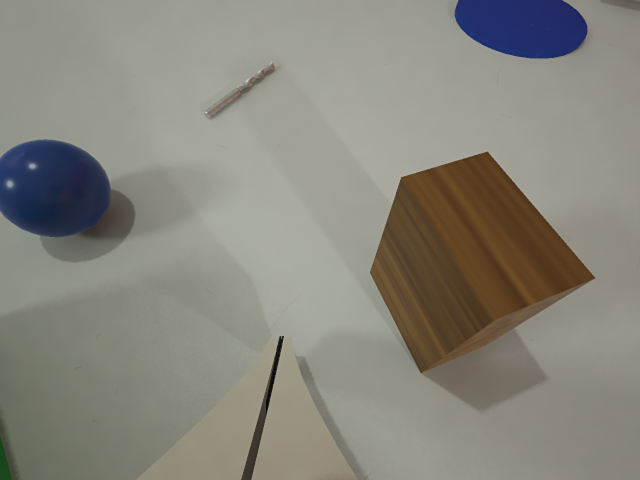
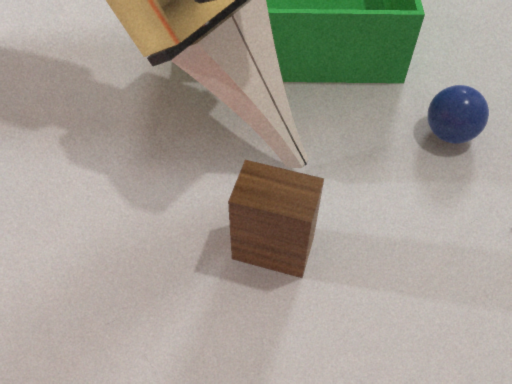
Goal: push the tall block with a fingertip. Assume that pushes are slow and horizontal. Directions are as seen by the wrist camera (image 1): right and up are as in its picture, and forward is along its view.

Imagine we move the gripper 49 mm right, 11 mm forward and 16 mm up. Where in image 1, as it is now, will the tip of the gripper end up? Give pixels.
(412, 305)

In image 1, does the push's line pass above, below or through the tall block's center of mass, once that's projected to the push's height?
Through it

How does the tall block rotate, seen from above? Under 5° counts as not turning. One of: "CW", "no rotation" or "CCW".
no rotation
